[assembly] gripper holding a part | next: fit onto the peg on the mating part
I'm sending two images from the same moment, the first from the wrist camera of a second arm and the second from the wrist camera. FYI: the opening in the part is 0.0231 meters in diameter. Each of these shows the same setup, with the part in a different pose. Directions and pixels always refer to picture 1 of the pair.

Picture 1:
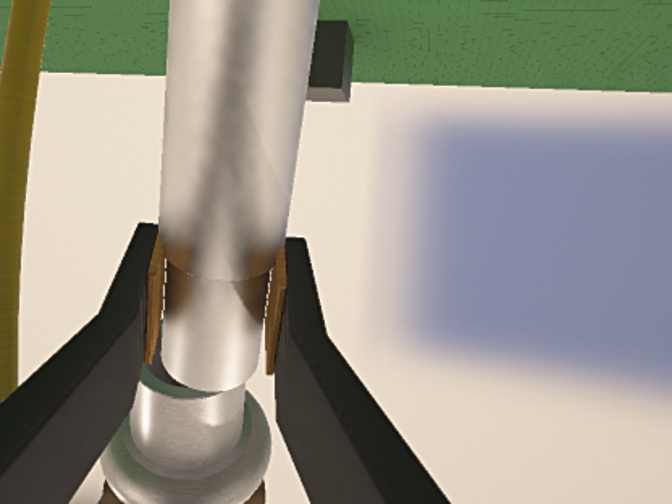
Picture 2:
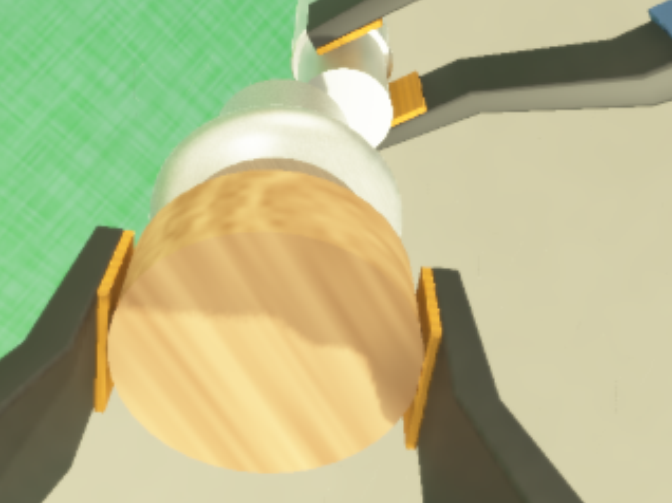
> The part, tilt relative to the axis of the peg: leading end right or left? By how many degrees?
Left, 2°

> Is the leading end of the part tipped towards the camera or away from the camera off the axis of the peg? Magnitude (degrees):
0°
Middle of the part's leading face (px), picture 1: (189, 352)

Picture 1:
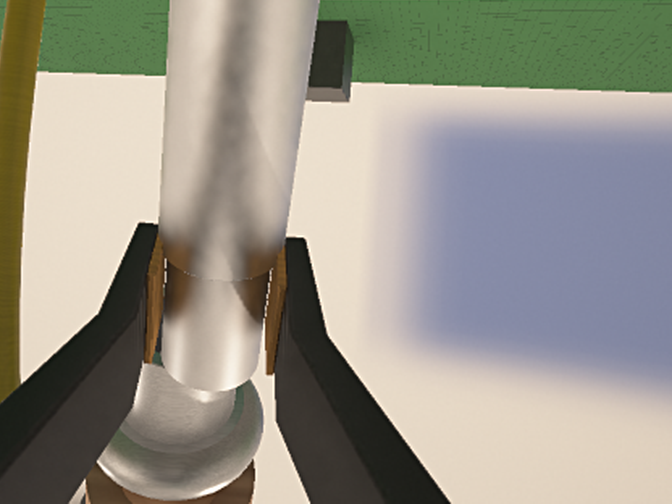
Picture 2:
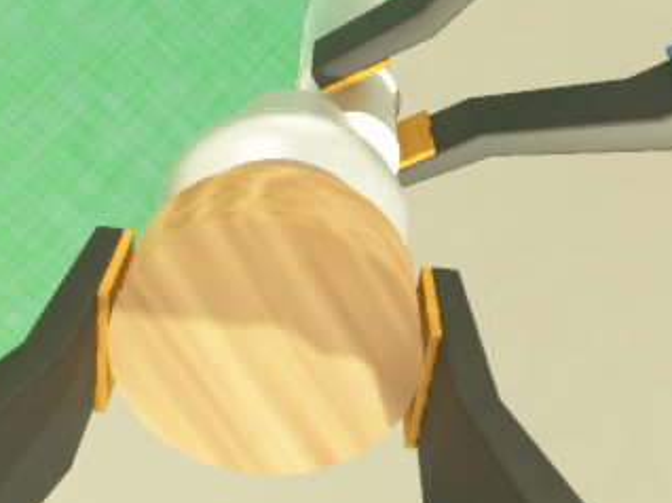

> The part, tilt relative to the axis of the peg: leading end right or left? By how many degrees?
0°

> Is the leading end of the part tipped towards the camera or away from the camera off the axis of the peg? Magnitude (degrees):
0°
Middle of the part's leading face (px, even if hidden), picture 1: (182, 323)

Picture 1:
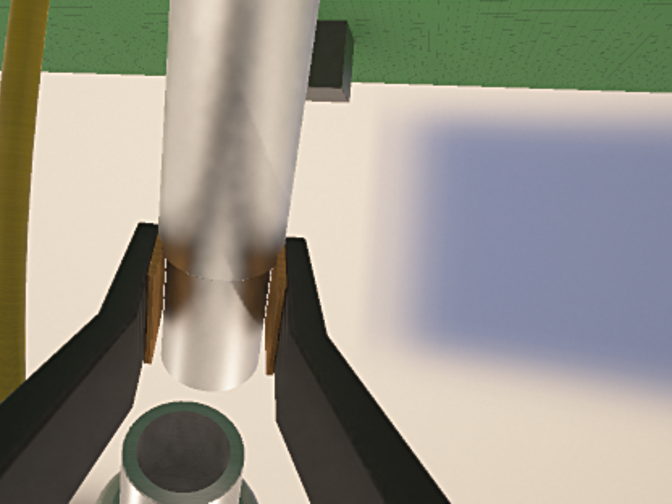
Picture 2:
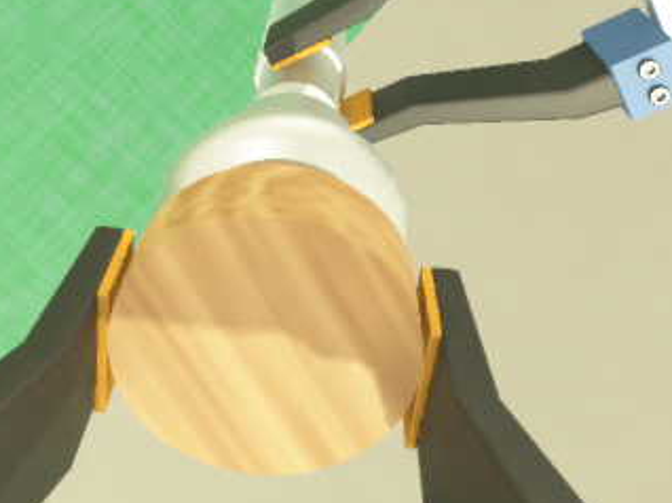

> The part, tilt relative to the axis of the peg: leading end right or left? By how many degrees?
0°

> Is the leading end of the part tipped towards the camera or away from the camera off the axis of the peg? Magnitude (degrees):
0°
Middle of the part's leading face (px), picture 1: (183, 449)
